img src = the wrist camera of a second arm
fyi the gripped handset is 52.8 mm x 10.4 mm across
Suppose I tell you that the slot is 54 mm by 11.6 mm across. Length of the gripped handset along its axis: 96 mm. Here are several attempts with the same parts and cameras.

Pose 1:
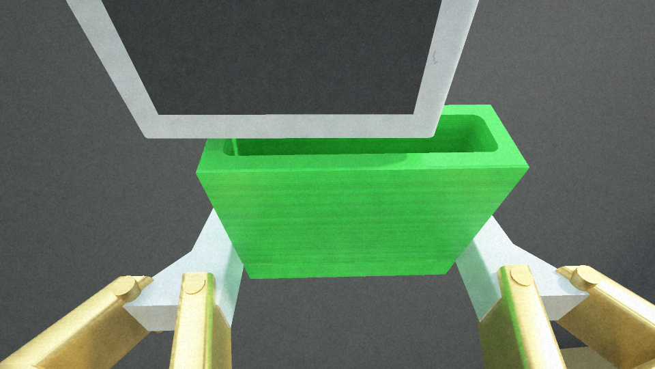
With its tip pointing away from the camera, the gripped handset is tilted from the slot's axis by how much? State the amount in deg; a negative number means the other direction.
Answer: -3
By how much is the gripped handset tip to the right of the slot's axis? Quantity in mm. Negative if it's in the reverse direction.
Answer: -13.5
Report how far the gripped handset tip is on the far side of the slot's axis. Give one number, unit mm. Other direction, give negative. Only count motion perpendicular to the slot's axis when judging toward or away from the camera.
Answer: -1.0
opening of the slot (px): (359, 133)

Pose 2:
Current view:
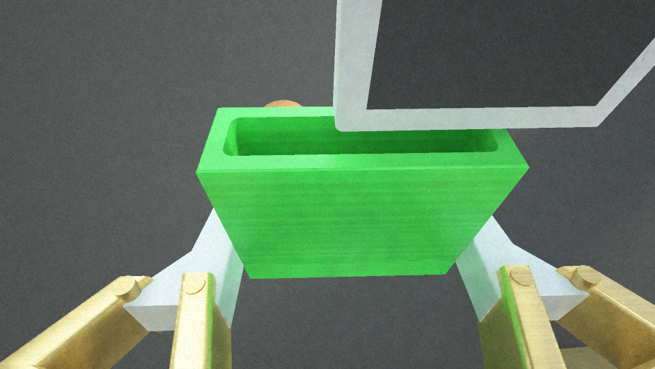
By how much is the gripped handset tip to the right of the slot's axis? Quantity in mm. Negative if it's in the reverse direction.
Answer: 18.6
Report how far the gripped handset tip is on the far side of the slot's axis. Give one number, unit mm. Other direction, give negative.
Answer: 10.5
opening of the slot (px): (359, 133)
